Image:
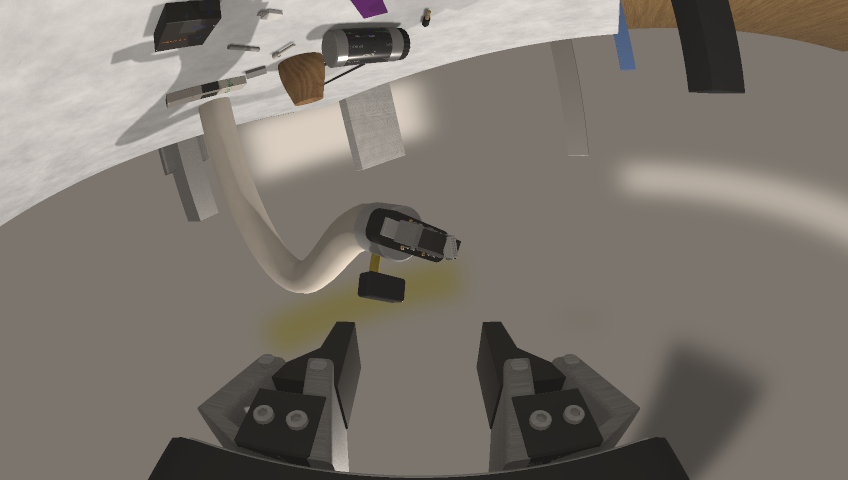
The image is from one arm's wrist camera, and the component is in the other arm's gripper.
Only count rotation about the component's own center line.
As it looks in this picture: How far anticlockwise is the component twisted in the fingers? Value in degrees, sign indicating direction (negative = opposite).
29
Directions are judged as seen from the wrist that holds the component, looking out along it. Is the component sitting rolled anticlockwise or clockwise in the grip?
Clockwise
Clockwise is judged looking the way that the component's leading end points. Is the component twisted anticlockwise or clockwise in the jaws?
Clockwise
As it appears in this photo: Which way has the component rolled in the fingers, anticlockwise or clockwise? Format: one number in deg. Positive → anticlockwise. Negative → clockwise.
29
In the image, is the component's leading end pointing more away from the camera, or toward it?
Toward
